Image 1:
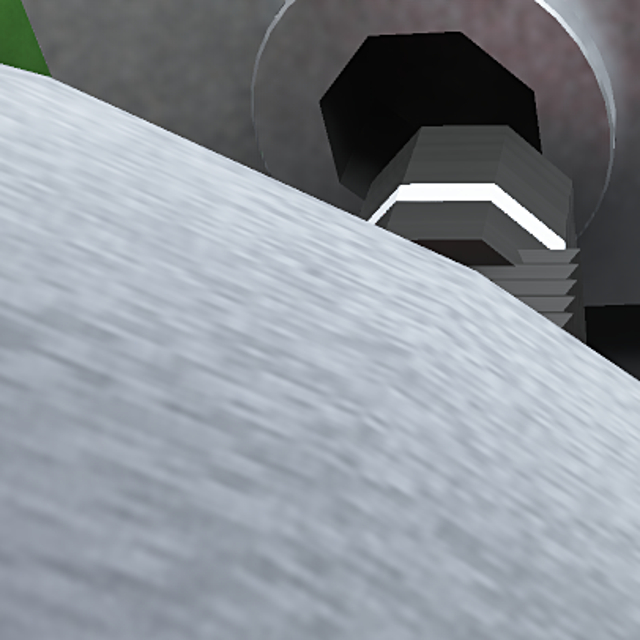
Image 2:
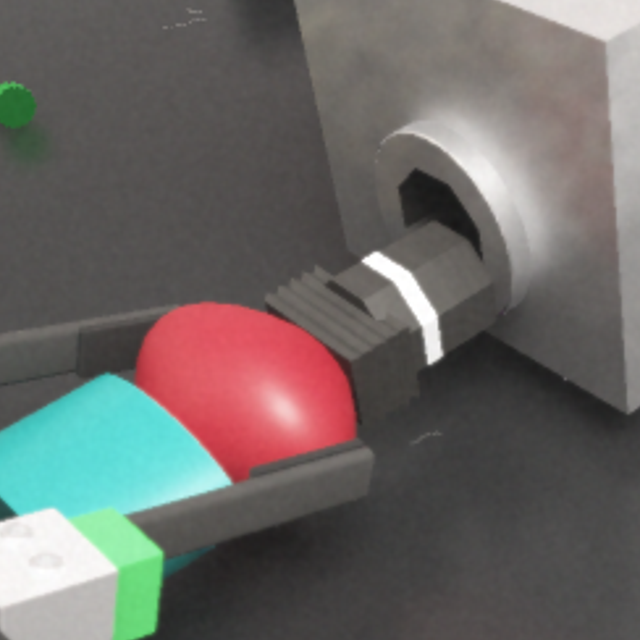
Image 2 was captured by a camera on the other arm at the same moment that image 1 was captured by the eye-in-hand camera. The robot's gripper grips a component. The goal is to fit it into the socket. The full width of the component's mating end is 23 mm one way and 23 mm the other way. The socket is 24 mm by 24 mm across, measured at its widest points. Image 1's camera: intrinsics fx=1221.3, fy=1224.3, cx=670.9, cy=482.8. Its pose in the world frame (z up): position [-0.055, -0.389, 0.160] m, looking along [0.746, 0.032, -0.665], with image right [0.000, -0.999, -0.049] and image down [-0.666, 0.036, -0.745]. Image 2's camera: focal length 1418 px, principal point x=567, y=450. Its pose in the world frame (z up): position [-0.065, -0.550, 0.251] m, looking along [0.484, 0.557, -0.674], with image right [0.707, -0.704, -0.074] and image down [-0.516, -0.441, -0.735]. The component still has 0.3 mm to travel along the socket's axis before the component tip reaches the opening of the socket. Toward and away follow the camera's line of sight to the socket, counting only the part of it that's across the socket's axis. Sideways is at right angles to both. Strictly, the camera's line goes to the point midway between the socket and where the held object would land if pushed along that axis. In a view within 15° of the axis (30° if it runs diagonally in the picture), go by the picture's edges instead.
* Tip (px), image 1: x=477, y=213
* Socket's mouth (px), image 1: x=434, y=138
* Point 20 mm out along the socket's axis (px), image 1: x=405, y=229
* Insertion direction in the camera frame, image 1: [0.00, -0.67, 0.75]
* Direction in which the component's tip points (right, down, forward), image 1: [0.00, -0.66, 0.75]
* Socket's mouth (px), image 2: x=440, y=229
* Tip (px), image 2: x=457, y=276
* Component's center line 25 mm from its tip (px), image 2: x=359, y=335
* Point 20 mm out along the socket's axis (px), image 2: x=361, y=276
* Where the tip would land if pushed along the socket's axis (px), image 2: x=458, y=275
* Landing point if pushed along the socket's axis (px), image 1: x=478, y=212
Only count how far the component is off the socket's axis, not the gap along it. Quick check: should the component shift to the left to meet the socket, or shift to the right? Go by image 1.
It should shift to the left.
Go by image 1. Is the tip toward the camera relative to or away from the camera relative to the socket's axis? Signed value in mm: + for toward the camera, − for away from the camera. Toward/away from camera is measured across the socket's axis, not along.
-7
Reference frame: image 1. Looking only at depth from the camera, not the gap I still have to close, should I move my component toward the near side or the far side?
Toward the near side.
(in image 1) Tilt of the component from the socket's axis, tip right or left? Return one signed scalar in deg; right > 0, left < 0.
0.2
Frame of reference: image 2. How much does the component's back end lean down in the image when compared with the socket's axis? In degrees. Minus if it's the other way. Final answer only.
-0.4
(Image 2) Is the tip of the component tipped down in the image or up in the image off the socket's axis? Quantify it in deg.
Down, 0.4 degrees
